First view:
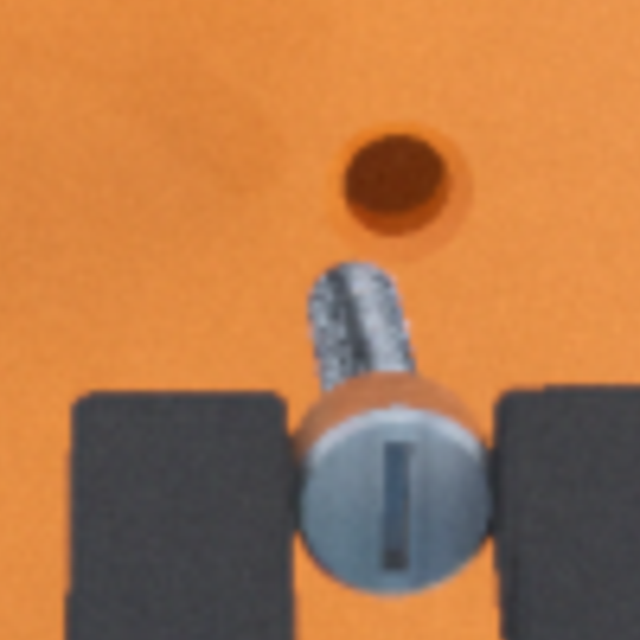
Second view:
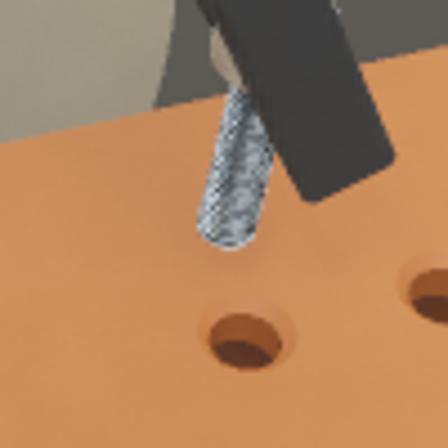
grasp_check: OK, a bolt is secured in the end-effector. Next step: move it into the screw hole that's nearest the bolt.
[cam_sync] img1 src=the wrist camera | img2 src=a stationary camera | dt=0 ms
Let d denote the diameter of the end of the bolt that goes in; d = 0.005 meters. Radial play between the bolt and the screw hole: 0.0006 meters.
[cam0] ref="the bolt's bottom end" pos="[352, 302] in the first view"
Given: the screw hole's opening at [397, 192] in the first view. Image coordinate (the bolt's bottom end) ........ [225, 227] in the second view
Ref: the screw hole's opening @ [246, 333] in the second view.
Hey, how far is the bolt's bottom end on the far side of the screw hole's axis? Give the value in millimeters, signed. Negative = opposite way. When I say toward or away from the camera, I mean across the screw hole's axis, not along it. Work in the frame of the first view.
1.6

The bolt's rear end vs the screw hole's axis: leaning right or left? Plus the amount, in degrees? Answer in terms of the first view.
1° right

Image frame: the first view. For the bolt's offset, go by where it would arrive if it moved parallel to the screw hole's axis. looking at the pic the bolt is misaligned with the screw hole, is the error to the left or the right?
to the left

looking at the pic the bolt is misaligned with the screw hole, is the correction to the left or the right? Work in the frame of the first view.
to the right

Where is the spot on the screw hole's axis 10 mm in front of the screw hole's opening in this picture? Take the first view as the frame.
[411, 255]

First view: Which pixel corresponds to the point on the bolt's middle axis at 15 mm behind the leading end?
[375, 409]

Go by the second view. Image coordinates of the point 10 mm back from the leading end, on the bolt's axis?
[245, 149]

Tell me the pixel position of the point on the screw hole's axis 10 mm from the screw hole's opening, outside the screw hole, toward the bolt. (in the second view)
[263, 257]

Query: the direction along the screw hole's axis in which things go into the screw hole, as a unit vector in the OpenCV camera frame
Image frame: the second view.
[0.01, 0.60, 0.80]

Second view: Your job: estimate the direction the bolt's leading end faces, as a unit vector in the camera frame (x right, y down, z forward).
[-0.01, 0.59, 0.81]

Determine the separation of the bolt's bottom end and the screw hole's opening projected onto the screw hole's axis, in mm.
10.9

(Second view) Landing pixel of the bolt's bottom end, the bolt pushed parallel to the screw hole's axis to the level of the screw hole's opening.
[208, 310]

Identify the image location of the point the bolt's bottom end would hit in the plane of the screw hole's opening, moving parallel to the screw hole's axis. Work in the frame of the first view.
[340, 231]
